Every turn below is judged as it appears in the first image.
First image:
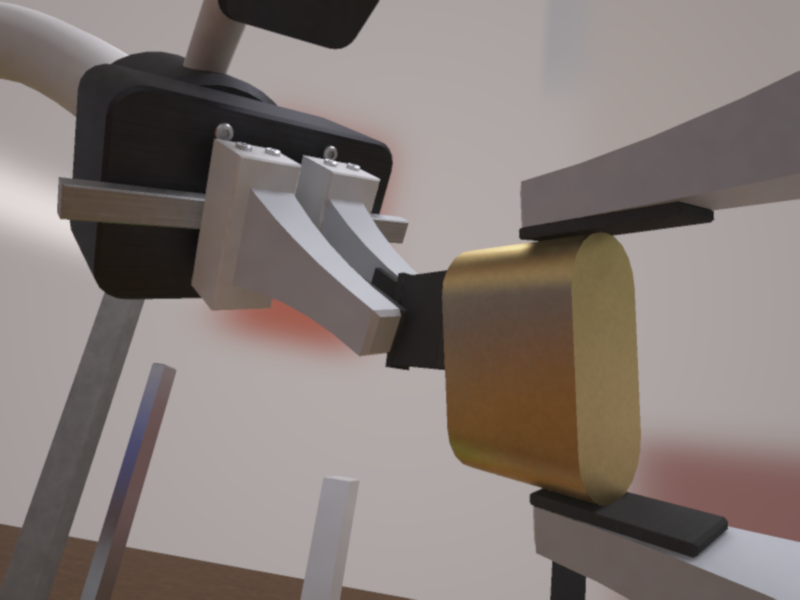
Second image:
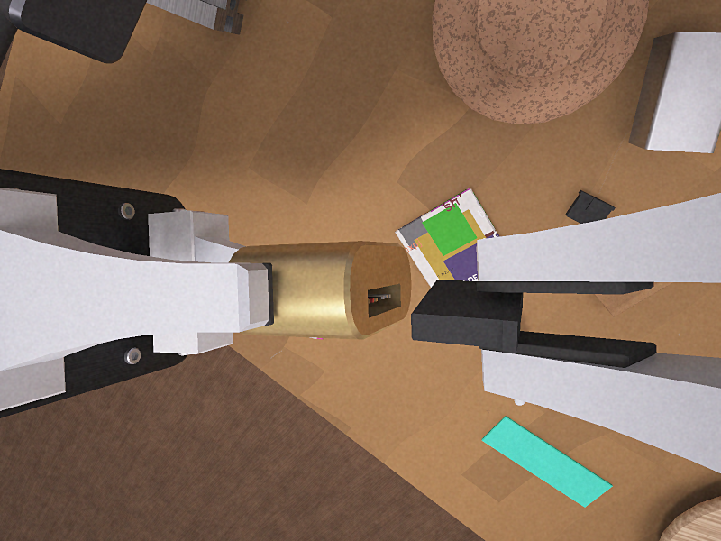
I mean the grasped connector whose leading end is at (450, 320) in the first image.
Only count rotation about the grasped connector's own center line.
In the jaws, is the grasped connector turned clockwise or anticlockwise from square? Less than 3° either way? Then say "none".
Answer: Clockwise
